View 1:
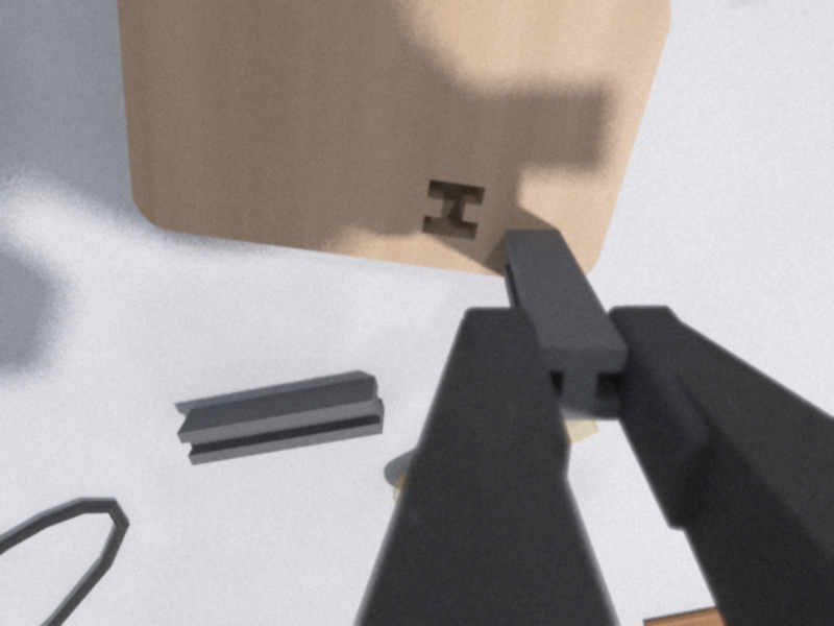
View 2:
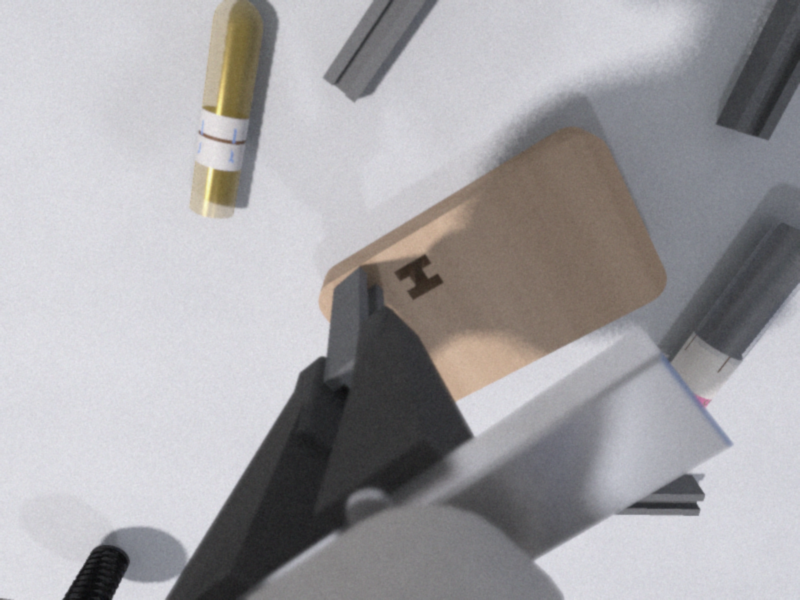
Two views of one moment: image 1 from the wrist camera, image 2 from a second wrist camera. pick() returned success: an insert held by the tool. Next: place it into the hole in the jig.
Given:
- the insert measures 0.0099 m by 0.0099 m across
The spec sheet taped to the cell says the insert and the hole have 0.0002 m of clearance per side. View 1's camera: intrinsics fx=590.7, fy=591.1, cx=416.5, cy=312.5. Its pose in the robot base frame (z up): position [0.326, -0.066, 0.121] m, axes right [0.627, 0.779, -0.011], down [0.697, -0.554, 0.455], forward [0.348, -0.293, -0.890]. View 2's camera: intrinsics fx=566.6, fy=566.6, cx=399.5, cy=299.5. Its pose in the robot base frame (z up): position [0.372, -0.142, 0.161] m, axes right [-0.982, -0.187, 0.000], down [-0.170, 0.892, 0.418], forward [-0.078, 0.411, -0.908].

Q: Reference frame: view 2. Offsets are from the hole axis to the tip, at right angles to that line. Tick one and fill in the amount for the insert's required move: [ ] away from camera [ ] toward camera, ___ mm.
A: Toward camera, 4.2 mm
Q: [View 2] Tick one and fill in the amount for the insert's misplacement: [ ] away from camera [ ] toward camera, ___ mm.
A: Away from camera, 4.2 mm
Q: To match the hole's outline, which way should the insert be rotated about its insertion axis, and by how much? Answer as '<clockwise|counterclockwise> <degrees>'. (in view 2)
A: clockwise 9
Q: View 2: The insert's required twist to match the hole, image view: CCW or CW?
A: CW
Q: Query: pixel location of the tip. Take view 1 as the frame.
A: (530, 254)
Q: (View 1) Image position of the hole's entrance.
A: (452, 210)
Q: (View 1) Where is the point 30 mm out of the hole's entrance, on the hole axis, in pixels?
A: (462, 274)
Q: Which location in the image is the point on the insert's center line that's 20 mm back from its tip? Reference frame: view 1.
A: (545, 294)
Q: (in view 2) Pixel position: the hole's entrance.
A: (418, 277)
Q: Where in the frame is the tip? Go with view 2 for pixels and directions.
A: (358, 289)
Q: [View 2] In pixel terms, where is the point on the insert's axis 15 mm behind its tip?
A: (358, 312)
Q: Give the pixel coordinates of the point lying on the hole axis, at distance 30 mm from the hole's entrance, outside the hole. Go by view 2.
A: (422, 326)
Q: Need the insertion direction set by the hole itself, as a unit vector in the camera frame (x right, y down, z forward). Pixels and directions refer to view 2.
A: [0.00, -0.42, 0.91]
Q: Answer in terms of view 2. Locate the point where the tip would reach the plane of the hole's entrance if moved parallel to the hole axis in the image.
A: (358, 288)
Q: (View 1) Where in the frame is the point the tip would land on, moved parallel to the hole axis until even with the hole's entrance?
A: (530, 253)
